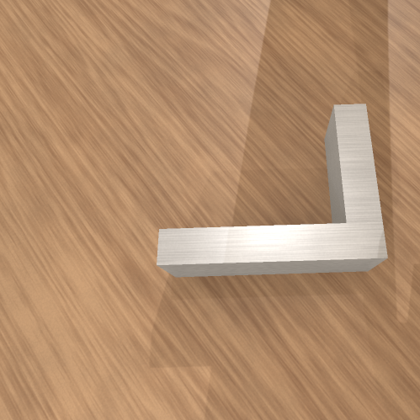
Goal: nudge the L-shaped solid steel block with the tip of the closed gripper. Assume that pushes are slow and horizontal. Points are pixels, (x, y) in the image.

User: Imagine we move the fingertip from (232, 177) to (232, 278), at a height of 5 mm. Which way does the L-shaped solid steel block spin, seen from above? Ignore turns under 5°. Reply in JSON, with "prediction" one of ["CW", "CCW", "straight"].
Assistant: {"prediction": "CCW"}
